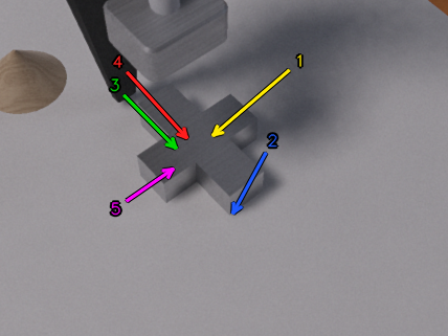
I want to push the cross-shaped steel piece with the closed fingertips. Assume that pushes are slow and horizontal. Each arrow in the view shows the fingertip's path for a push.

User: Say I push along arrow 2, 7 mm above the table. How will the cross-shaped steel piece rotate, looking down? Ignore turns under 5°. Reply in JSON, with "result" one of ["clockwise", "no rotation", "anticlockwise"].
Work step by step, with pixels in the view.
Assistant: The push goes from (265, 153) to (233, 212).
In the view, it goes mostly down.
The center of mass is at (199, 147).
The push's line passes right of the center of mass.
Pushing down, right of the center of mass, turns it clockwise.
Answer: {"result": "clockwise"}
